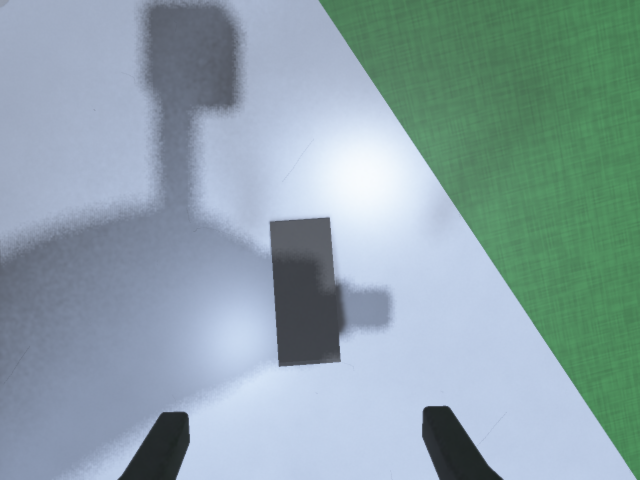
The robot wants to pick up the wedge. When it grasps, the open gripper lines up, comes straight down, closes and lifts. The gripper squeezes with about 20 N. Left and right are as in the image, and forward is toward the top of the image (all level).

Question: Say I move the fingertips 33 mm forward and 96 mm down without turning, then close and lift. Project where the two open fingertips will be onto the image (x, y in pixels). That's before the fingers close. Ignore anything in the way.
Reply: (229, 254) and (380, 252)

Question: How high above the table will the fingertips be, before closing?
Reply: 5 mm

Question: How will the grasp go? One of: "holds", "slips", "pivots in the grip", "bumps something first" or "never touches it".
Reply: holds

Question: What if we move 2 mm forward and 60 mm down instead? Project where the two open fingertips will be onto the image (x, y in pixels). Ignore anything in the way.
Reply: (219, 344) and (390, 341)

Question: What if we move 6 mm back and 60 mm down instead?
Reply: (220, 362) and (390, 359)

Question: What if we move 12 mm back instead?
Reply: (191, 464) and (420, 458)

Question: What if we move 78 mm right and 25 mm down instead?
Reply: (422, 386) and (619, 382)

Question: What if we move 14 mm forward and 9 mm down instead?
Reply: (193, 372) and (417, 367)

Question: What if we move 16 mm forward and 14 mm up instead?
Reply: (175, 402) and (435, 396)

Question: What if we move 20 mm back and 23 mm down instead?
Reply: (205, 443) and (405, 438)
